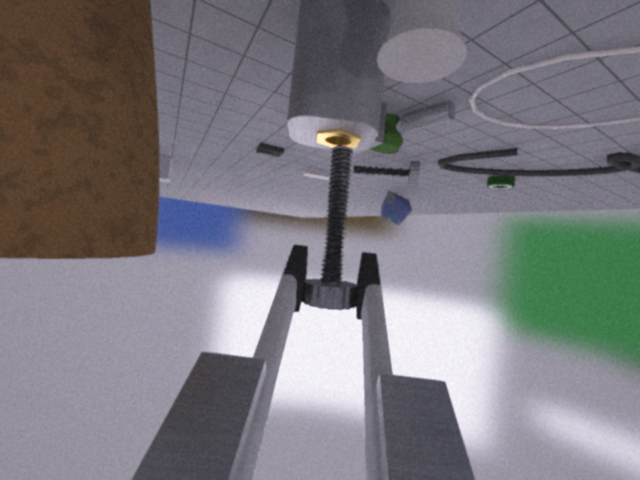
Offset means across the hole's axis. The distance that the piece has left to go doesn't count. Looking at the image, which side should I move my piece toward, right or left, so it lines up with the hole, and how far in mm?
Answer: Left, 2 mm

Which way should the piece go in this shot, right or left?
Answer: It should go left.

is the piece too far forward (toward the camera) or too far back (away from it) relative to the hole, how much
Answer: too far back, 4 mm

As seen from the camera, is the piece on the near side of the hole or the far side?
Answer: far
